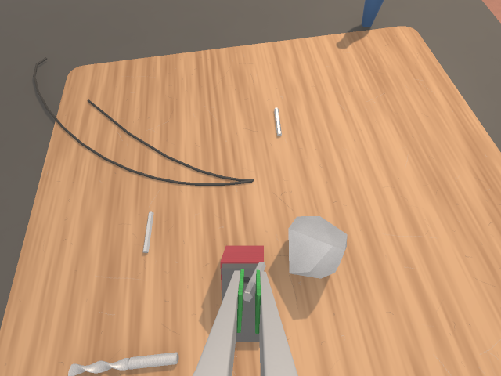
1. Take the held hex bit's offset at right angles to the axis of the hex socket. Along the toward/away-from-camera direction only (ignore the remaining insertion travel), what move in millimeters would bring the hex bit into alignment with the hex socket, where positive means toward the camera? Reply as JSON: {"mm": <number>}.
{"mm": -23.3}

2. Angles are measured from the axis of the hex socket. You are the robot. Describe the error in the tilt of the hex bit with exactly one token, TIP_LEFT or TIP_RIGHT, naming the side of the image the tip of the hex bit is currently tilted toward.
TIP_RIGHT

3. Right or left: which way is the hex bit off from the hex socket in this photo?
It's off to the right.

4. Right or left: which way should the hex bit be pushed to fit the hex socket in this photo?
It should be pushed to the left.
